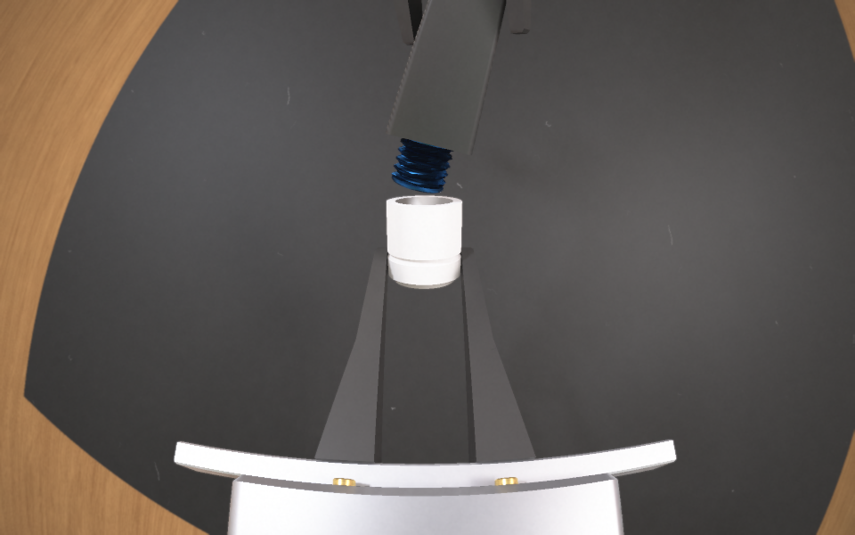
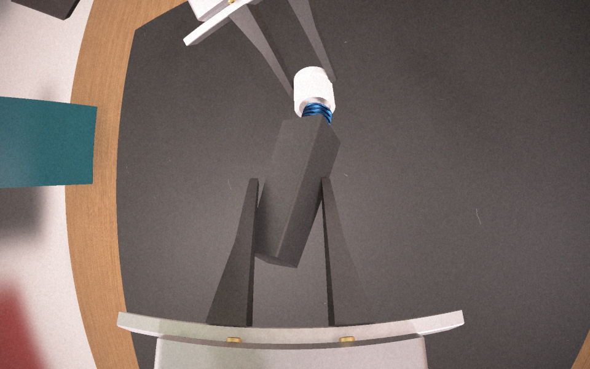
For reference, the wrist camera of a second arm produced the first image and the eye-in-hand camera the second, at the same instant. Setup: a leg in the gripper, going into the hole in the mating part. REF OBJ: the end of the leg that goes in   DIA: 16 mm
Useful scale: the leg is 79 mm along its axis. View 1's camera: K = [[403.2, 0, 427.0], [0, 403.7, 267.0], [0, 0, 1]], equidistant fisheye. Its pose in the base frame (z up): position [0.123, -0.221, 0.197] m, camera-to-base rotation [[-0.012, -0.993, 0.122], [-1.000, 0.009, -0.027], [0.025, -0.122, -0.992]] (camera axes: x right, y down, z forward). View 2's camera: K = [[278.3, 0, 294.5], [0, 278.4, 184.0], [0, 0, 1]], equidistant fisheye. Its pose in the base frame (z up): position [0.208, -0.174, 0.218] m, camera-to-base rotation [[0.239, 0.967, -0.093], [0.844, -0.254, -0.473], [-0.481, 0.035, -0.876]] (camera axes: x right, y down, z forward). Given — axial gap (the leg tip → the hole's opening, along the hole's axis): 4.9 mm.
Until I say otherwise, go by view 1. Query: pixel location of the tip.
(417, 184)
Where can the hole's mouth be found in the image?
(424, 200)
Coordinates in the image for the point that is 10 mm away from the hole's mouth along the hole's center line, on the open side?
(424, 166)
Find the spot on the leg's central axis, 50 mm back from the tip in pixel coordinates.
(462, 16)
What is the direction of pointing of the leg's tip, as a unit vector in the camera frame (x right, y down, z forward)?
[-0.25, 0.87, 0.43]
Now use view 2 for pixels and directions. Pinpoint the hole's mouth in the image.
(314, 107)
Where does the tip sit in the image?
(318, 112)
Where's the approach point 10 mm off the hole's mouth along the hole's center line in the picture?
(315, 121)
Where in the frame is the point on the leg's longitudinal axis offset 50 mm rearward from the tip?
(291, 196)
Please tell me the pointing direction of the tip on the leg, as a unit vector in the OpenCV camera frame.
[0.27, -0.86, 0.43]
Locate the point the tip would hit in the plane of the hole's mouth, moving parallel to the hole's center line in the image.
(317, 105)
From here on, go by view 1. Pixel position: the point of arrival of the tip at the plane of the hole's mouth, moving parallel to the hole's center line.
(417, 201)
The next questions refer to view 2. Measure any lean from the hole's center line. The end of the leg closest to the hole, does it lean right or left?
It leans right.
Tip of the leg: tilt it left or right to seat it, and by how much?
Left by 16.7°
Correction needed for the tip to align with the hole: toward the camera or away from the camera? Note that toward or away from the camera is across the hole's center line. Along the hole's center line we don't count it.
away
